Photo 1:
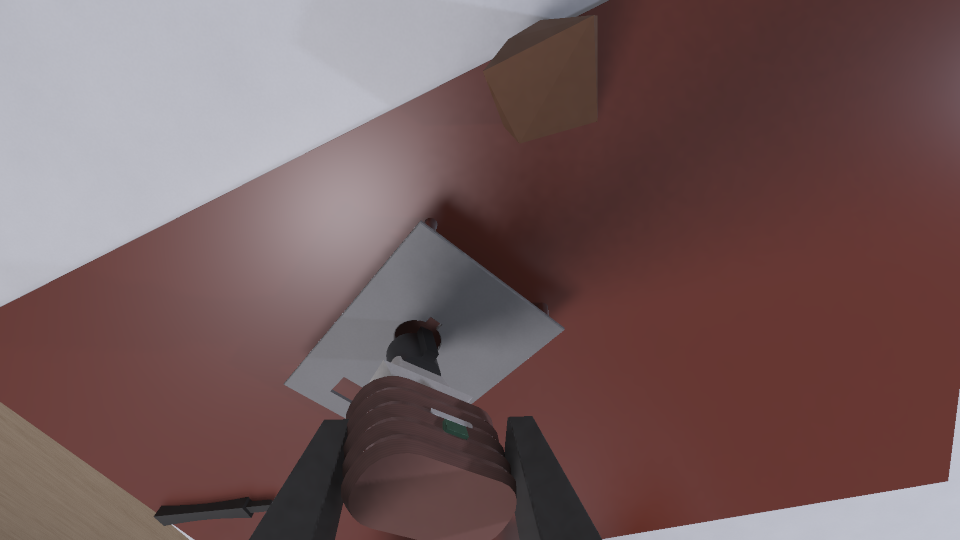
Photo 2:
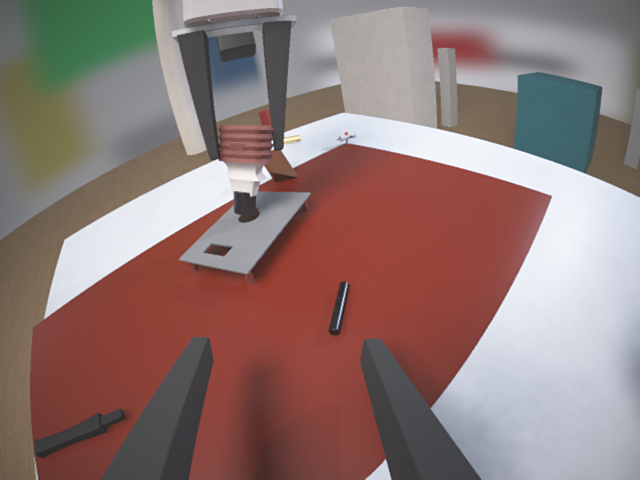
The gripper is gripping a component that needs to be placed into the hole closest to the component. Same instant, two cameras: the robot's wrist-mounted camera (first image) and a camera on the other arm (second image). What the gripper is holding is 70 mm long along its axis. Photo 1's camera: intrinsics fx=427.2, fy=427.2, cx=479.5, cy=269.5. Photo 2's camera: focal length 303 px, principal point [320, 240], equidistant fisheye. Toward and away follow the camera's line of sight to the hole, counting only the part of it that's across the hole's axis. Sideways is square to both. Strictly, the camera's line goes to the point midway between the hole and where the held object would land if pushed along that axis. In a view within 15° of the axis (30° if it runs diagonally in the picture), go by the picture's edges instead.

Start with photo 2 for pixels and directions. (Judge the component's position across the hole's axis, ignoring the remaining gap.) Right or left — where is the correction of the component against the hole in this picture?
Right
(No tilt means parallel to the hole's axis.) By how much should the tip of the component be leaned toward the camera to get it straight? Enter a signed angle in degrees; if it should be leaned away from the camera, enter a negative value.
-9.8°
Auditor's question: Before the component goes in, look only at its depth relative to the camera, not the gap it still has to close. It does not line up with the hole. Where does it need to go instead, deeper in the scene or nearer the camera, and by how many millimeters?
Deeper in the scene, 2 mm
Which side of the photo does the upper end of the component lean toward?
The right.
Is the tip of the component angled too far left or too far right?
Too far left
